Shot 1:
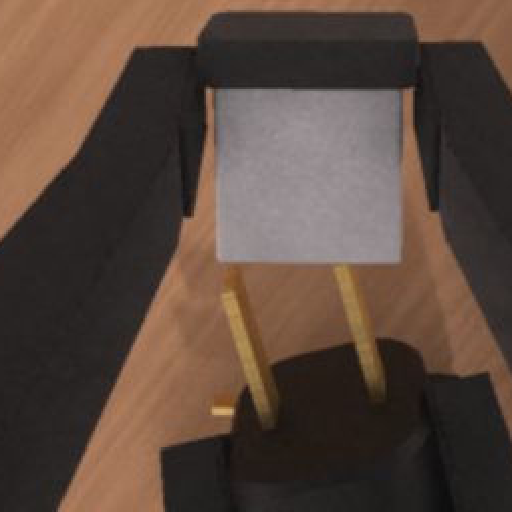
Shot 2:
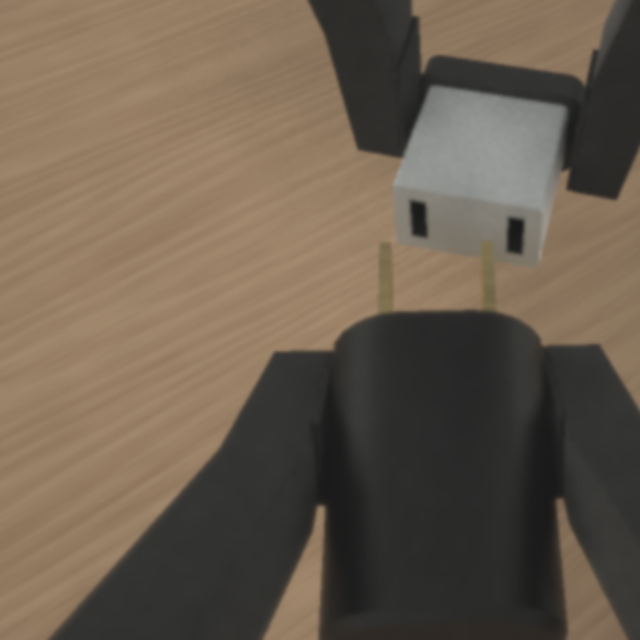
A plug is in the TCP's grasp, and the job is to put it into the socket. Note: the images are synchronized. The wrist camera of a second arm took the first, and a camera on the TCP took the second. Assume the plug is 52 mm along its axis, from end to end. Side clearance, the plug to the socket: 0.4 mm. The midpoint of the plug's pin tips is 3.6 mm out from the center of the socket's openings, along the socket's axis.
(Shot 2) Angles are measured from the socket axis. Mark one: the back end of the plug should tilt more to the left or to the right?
left
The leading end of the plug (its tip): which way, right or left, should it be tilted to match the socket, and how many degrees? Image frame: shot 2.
Right, 15°
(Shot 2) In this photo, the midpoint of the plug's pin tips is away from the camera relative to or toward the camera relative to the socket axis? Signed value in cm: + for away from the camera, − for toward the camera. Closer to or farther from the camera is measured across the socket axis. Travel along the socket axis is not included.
0.27
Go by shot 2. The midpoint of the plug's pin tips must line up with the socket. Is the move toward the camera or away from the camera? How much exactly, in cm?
0.27 cm toward
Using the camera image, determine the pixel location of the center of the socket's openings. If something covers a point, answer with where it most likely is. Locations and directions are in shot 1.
[311, 240]
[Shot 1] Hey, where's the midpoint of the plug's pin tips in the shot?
[283, 263]
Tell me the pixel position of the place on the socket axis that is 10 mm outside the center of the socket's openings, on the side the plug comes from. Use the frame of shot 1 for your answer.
[311, 325]
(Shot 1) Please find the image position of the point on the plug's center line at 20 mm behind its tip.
[330, 419]
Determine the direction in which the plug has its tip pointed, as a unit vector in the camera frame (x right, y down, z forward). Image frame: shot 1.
[-0.26, -0.94, -0.22]
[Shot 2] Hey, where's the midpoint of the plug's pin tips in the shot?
[436, 255]
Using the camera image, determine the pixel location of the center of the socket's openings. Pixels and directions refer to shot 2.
[466, 227]
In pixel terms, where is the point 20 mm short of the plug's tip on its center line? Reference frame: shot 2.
[438, 388]
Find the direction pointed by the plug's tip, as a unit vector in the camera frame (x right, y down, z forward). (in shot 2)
[-0.04, -0.81, 0.58]
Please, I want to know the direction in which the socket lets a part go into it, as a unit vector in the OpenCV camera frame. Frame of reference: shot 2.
[0.21, -0.79, 0.58]
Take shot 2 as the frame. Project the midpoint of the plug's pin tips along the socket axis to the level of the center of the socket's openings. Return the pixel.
[442, 234]
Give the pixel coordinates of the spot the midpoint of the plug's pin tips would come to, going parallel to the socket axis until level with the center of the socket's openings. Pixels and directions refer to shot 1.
[283, 232]
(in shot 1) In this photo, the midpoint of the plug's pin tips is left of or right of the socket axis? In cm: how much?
0.31 cm left
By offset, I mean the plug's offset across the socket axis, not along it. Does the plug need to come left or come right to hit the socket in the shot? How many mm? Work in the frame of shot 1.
Right, 3.1 mm
